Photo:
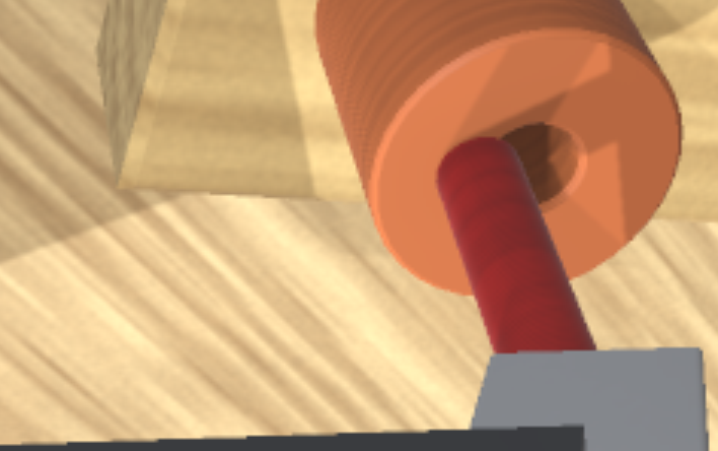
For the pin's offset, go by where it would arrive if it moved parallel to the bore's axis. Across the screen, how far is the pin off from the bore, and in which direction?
3.1 mm to the left
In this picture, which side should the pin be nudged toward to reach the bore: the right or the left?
It should be nudged toward the right.
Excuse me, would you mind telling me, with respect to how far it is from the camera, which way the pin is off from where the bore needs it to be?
Too near the camera
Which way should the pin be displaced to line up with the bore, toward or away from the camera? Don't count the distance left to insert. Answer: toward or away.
away
